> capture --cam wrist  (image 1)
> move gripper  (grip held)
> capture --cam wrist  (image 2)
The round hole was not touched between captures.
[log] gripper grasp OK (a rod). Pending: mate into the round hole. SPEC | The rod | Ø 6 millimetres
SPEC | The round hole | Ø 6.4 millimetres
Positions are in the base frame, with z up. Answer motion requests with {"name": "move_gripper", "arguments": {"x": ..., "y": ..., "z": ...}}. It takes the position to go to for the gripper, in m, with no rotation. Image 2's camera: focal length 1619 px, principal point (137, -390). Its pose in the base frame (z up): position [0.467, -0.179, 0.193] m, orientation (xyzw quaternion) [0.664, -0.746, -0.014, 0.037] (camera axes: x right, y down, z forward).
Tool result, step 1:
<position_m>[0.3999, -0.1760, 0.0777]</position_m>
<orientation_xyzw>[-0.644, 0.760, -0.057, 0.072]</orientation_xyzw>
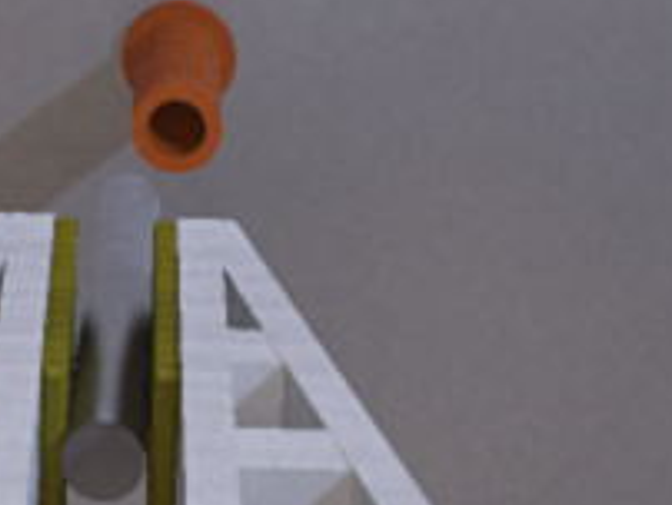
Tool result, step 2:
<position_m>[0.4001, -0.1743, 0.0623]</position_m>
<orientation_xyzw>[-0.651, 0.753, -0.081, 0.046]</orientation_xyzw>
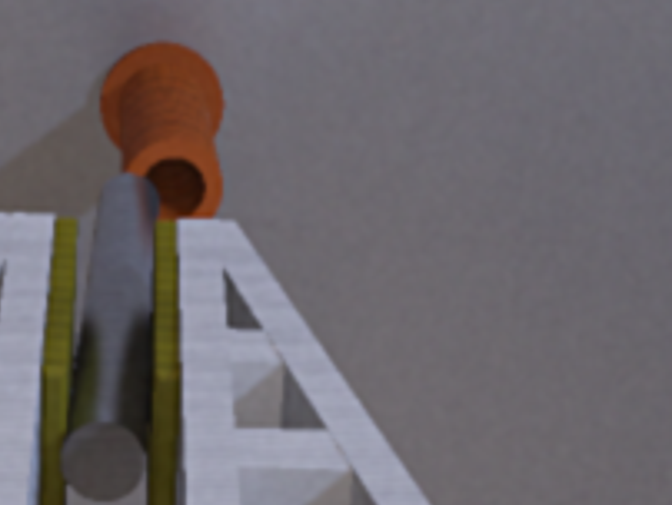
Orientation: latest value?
[-0.651, 0.753, -0.081, 0.046]

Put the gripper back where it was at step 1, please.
{"name": "move_gripper", "arguments": {"x": 0.3999, "y": -0.1760, "z": 0.0777}}
